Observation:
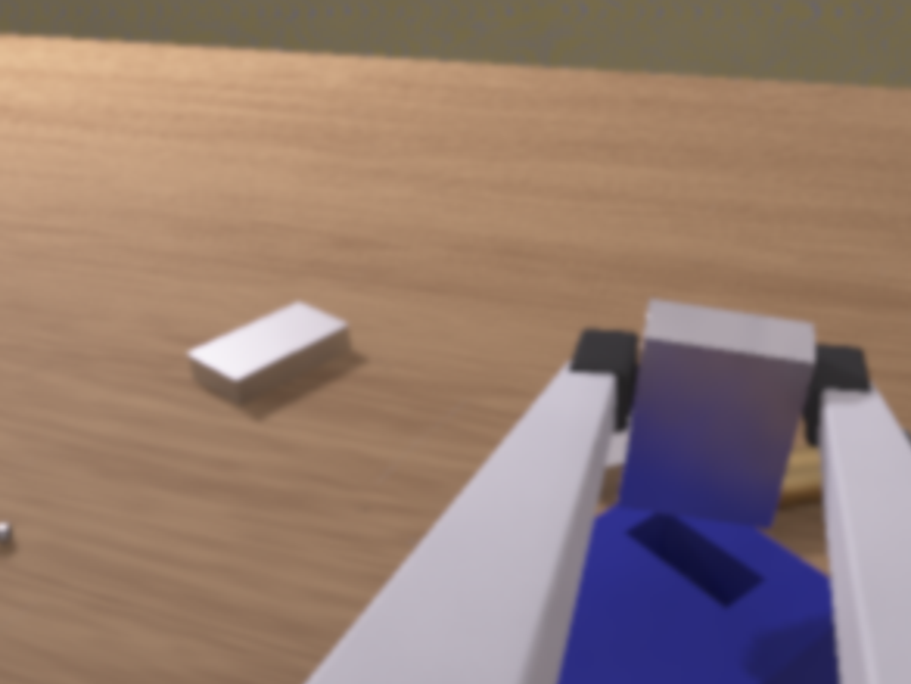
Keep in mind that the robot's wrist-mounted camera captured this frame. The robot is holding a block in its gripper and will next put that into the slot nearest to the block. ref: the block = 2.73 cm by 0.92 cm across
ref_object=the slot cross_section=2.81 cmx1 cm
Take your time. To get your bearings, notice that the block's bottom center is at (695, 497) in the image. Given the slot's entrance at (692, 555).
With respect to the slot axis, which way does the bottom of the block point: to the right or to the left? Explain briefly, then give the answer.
Bottom at (695, 497)
30 mm back along its center line: (721, 373)
If it were straight, that would be at (688, 348)
The difference has a component of 31.9 px to the right
At about 5.95 px/mm, that's 31.9 / 5.95 = 5.4 mm
Its rear end leans asin(5.4 / 30) = 10° that way, so its bottom points to the left
Answer: Left

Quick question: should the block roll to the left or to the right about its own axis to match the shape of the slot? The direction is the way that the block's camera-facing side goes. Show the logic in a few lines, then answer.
Across its bottom, its midline runs from (619, 486) to (771, 508)
Matched to the slot, that would run from (647, 448) to (748, 550)
So it's rolled about 45° to the right
Answer: Left

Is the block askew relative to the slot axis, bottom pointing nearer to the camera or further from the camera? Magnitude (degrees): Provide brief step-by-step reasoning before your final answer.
If it were straight, the block would be seen about 53° from end-on
It's seen about 41° from end-on
Its rear end leans 53 - 41 = 12° nearer to the camera, so its bottom points further from the camera
Answer: Further, 12°

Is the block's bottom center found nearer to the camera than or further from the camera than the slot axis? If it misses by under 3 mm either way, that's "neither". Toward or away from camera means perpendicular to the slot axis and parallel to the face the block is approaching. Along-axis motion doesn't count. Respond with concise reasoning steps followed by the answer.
Bottom at (695, 497), slot at (692, 555)
Gap along the axis ≈ 14.1 mm
Pushed straight in, it lands at (699, 562)
Its miss has a component of 7.5 px nearer to the camera
Scale that way ≈ 3.81 px/mm
Offset = 7.5 / 3.81 = 2.0 mm
Answer: neither

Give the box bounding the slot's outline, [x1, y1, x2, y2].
[623, 507, 766, 609]

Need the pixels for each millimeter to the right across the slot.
5.4

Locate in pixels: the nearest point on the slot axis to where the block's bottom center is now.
(689, 490)
